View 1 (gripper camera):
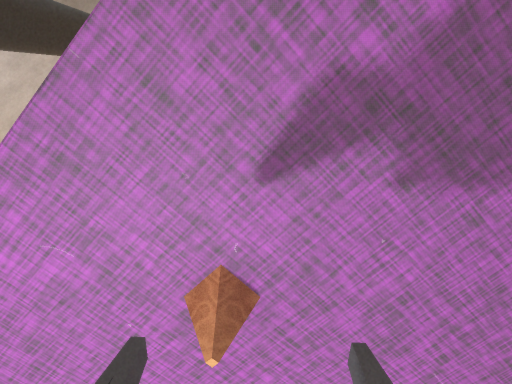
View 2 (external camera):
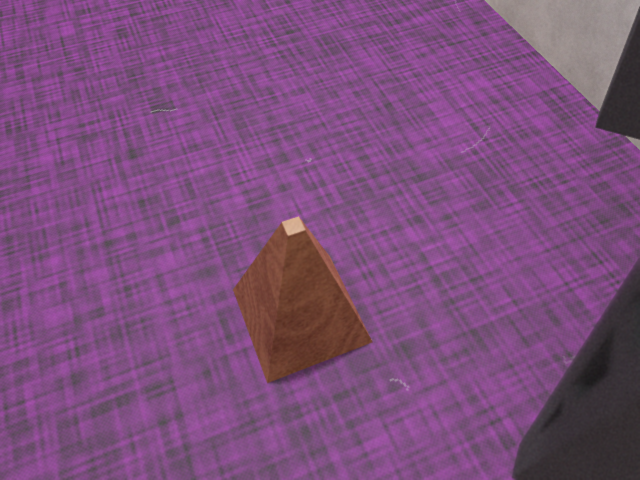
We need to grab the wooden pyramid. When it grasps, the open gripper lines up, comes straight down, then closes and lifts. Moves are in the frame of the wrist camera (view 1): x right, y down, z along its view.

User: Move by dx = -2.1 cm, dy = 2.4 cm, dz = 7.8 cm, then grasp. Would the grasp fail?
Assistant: Yes

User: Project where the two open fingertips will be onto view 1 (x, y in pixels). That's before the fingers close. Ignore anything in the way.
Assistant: (159, 319) and (270, 322)

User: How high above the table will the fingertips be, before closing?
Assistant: 3.5 cm

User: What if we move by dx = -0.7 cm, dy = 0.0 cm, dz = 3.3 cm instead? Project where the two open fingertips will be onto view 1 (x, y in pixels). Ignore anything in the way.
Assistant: (159, 307) and (309, 311)
